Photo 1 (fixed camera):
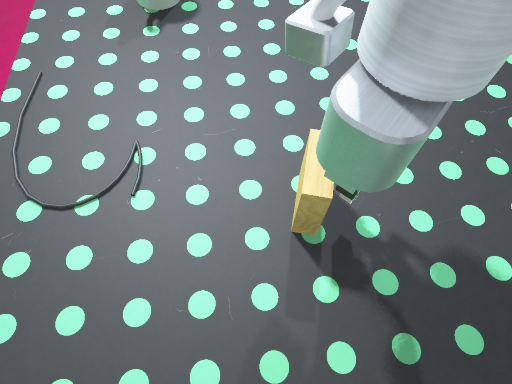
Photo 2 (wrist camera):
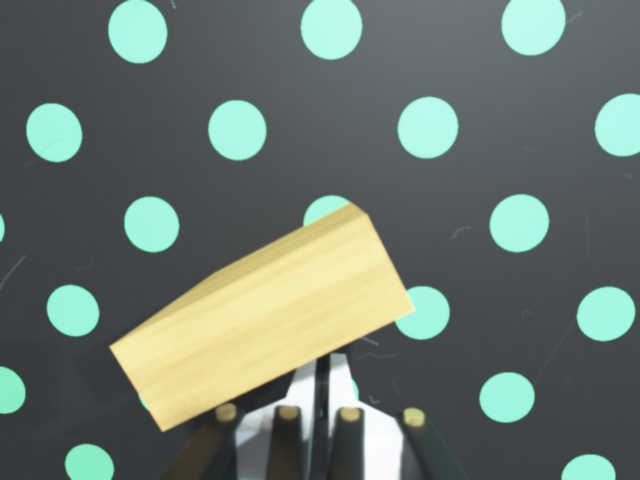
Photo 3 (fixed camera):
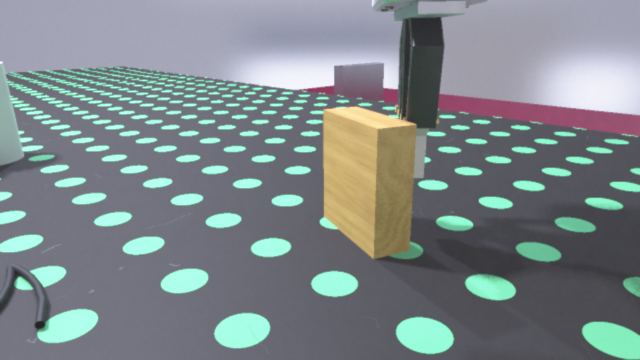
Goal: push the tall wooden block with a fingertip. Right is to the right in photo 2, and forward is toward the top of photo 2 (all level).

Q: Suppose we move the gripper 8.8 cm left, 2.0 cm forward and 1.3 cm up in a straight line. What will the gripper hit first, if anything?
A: The tall wooden block
